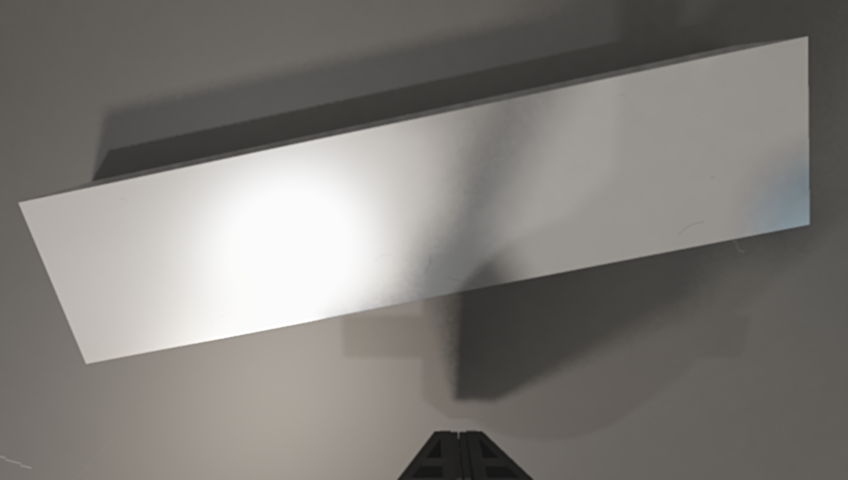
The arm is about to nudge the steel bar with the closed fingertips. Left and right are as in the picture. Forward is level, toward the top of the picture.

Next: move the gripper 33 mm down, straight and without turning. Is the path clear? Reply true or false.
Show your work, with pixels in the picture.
Path of the gripper's tip: (457, 452) to (451, 388)
Height above the table: 19 mm to -14 mm
After 20 mm, a finger hits the table at (455, 393).
Answer: false
